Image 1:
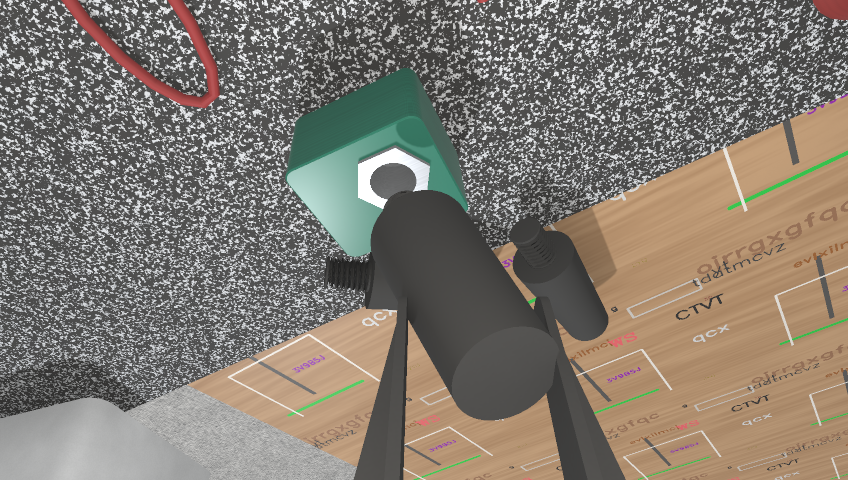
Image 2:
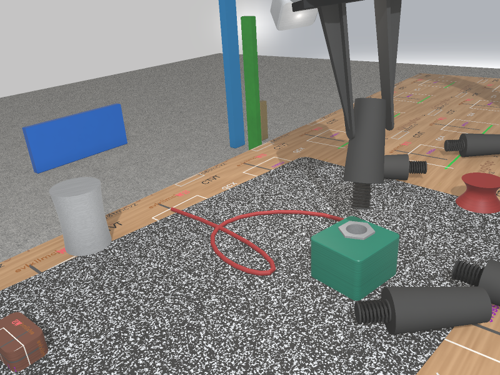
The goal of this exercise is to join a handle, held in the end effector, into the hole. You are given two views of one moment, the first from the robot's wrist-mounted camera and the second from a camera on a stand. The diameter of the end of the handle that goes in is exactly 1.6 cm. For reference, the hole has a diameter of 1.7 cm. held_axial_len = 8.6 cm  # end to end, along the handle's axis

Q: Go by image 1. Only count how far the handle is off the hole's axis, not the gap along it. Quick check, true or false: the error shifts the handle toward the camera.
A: True
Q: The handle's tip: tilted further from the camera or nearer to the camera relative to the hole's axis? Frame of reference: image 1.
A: Further
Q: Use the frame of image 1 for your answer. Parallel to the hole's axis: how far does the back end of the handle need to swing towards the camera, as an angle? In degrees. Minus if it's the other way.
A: -16
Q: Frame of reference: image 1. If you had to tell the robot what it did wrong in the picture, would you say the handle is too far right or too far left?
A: I'd say it's too far right.
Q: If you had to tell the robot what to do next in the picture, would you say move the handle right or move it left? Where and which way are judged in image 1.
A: I'd say move it left.
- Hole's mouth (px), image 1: (393, 182)
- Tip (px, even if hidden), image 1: (404, 211)
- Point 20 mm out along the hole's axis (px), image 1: (395, 218)
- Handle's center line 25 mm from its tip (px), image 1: (424, 243)
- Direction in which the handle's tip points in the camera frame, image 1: [-0.28, -0.44, 0.86]
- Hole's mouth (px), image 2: (356, 229)
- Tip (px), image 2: (360, 208)
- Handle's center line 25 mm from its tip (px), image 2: (363, 177)
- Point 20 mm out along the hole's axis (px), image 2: (357, 207)
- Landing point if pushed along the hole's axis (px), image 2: (359, 227)
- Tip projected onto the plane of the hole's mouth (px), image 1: (401, 179)
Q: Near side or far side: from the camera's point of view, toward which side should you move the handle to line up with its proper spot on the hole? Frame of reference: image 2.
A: Near side
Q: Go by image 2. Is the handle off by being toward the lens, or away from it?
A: Away from the lens, 2 mm.
